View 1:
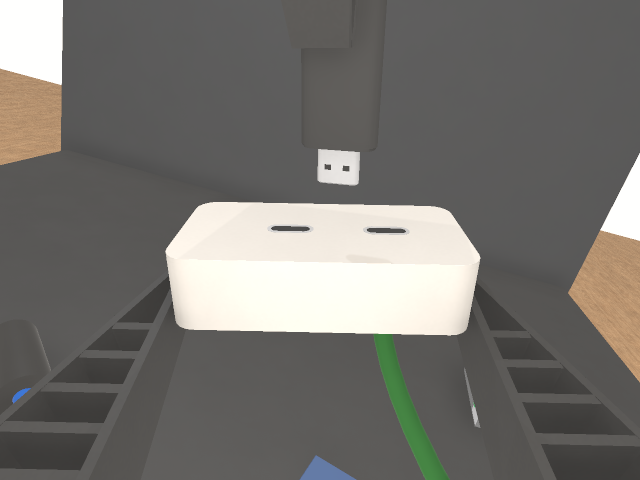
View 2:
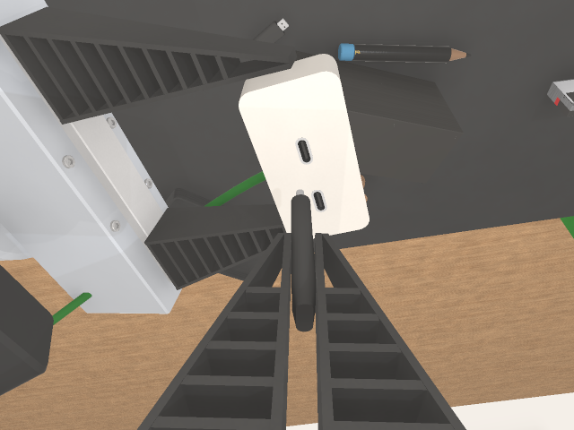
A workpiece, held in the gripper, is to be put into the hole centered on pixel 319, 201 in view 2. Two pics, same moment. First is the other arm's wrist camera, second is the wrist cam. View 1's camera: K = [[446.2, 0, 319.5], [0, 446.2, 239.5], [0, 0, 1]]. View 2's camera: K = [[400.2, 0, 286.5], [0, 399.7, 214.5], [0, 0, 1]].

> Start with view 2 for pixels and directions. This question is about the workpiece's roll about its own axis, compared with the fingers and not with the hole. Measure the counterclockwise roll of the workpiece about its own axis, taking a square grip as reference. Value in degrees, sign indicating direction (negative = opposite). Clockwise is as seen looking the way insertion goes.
0

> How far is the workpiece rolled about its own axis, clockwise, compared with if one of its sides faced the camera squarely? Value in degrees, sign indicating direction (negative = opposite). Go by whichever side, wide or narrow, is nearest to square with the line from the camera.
2

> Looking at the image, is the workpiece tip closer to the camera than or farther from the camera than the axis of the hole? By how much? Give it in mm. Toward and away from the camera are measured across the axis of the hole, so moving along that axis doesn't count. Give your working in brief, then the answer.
View 2: tip at x=300, y=199, hole at x=319, y=201
View 1: tip at x=337, y=182, hole at x=386, y=230
Let g be the gap along the axis, d the offset away from view 2's camera, and s the offset to the right in view 2
s ≈ -6.4 mm
In view 2 it looks -0.9 mm out along the axis: 0.6 g + 0.8 d + 0.03 s = -0.9
In view 1 it looks 8.7 mm out along the axis: 0.92 g - 0.03 d + 0.4 s = 8.7
Solving: g = 11.9 mm, d = -9.8 mm
So: 9.8 mm closer

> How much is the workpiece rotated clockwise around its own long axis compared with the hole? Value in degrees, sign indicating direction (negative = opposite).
15
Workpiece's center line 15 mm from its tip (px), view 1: x=340, y=104
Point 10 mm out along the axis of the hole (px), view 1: x=390, y=186
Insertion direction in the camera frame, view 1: [-0.02, 0.91, 0.42]
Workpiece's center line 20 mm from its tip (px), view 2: x=301, y=241
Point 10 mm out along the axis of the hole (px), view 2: x=320, y=218
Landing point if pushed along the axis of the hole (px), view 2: x=300, y=178
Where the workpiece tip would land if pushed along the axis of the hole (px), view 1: x=336, y=237

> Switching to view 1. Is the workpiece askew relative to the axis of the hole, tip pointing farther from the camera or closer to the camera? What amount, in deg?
1 degree closer
